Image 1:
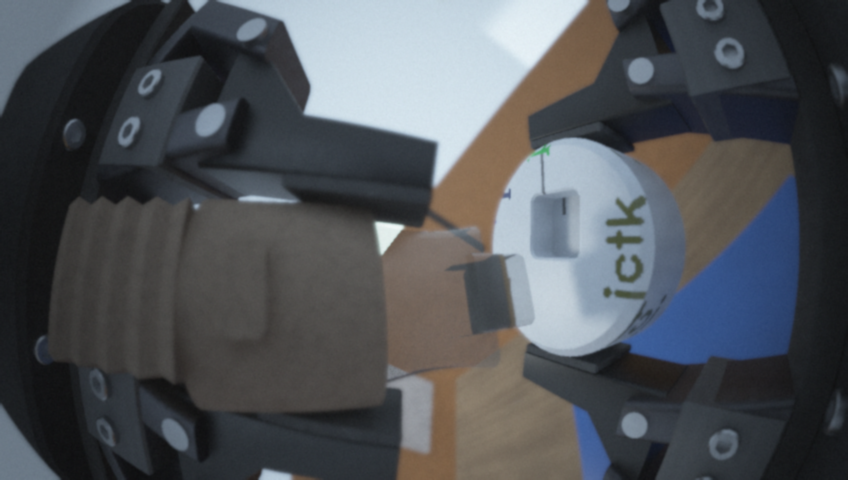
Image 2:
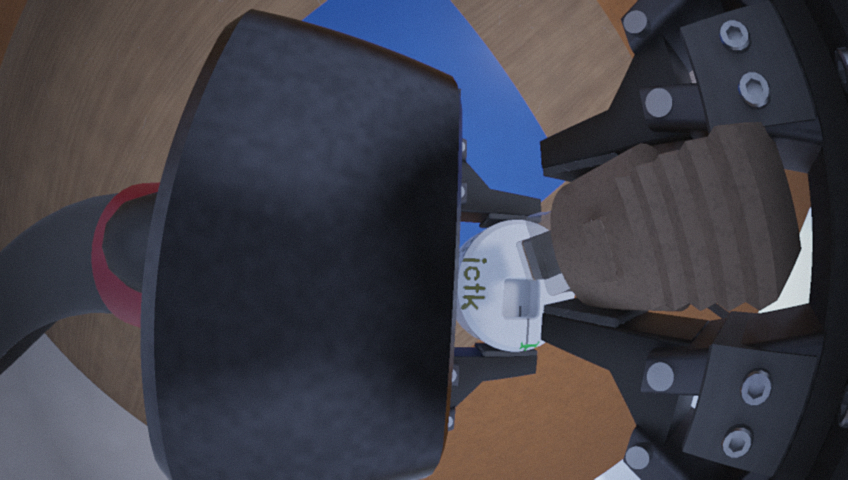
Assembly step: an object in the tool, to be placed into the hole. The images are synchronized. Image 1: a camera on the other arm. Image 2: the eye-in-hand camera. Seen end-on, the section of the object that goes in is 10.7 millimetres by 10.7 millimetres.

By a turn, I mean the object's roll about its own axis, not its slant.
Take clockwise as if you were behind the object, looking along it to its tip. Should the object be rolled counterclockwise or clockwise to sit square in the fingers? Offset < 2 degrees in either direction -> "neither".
Clockwise
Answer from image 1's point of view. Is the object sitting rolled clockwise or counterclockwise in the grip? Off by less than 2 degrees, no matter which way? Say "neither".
Counterclockwise
